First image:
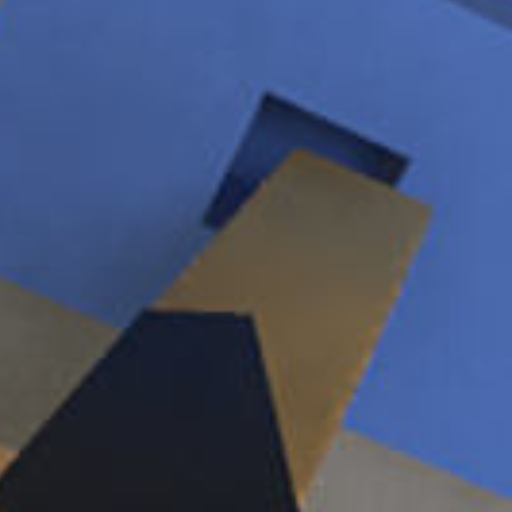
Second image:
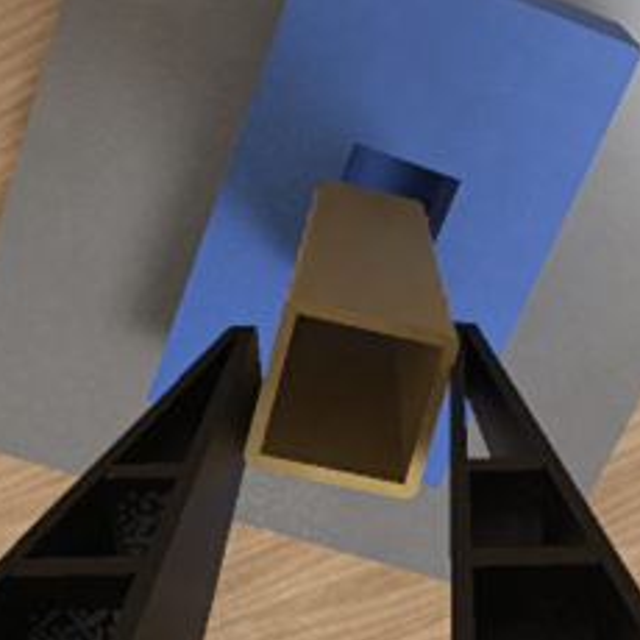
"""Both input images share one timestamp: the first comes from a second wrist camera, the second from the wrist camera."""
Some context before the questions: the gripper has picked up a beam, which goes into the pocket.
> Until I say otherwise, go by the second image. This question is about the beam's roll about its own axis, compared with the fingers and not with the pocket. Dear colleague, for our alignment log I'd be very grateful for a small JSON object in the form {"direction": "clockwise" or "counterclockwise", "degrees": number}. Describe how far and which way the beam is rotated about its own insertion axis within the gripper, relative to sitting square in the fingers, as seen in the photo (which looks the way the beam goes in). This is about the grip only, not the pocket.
{"direction": "clockwise", "degrees": 16}
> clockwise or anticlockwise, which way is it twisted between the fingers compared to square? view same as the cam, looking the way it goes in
clockwise
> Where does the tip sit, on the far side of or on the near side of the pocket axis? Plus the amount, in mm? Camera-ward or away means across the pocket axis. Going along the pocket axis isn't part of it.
5.5 mm to the far side
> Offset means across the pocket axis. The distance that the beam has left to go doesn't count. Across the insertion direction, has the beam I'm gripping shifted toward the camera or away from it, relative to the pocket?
It has shifted away from the camera.
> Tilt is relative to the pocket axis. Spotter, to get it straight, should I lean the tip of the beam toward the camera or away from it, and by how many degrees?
Toward the camera, 11°
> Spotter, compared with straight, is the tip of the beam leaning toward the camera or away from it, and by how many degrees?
Away from the camera, 11°
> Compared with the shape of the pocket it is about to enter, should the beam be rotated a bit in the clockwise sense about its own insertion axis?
Yes
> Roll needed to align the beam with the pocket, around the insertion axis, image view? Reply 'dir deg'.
cw 6
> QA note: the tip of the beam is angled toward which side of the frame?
Left
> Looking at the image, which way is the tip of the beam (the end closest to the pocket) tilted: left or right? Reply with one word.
left
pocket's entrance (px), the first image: (304, 191)
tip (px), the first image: (337, 242)
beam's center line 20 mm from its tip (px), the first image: (299, 302)
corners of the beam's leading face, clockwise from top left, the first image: (293, 144), (436, 207), (380, 337), (242, 275)
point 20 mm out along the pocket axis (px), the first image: (293, 258)
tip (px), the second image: (358, 241)
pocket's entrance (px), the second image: (388, 210)
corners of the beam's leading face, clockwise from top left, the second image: (318, 176), (425, 203), (397, 305), (291, 280)
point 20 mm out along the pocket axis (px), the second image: (383, 260)
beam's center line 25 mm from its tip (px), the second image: (356, 283)
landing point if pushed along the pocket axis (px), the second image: (359, 234)
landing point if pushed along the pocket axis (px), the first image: (338, 232)
